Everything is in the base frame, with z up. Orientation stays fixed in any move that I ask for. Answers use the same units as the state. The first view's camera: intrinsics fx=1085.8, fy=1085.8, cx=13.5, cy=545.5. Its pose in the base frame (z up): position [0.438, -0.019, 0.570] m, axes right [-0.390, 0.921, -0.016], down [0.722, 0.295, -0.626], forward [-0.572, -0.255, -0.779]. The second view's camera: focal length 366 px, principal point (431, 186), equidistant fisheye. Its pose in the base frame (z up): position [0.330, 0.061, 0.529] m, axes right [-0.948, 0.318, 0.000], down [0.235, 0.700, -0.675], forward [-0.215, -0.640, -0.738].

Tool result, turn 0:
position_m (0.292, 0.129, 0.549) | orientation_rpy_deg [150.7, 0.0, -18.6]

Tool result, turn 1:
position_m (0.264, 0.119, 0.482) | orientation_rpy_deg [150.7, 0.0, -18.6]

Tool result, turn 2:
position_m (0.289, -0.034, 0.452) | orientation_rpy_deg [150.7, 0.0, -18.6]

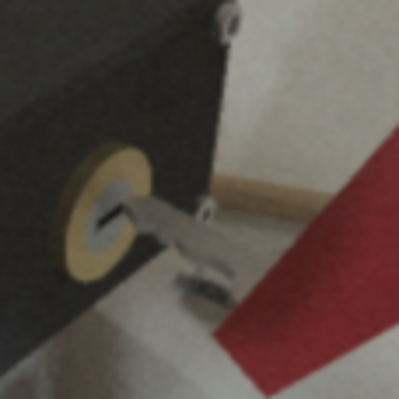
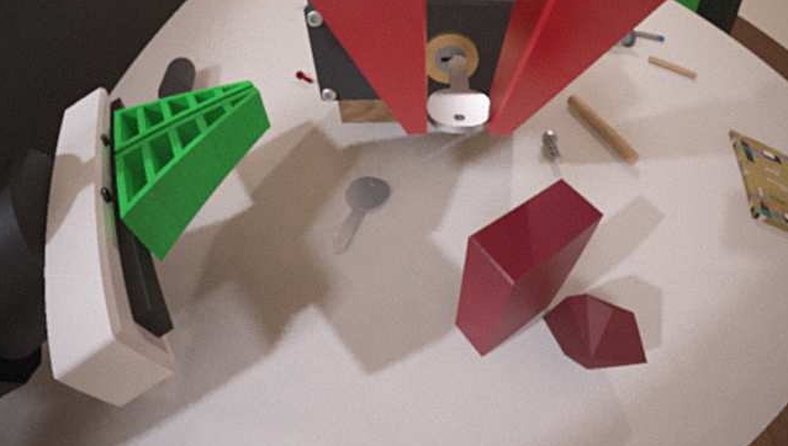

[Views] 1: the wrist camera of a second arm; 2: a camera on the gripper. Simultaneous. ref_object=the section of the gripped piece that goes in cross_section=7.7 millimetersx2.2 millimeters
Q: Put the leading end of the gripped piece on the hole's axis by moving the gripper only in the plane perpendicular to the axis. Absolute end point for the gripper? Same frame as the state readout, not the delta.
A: (0.292, -0.035, 0.450)
